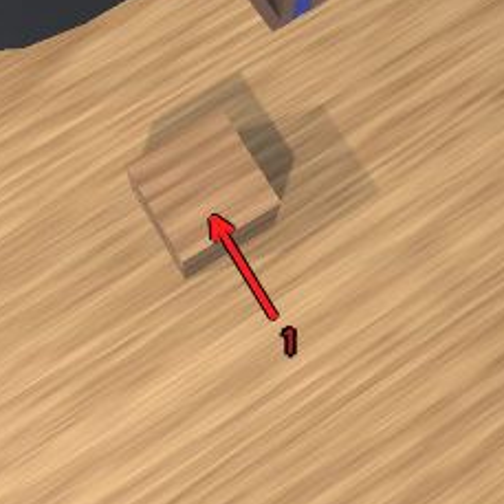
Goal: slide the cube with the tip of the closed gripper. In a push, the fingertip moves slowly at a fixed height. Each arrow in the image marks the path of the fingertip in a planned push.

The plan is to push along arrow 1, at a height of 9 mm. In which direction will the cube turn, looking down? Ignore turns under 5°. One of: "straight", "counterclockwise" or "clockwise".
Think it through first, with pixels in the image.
The push goes from (273, 316) to (213, 218).
In the image, it goes mostly up.
The center of mass is at (202, 195). Projected to the push's height, it's at (202, 201).
The push's line passes through the center of mass.
Pushing up, through the center of mass, slides it with almost no turn.
Answer: straight
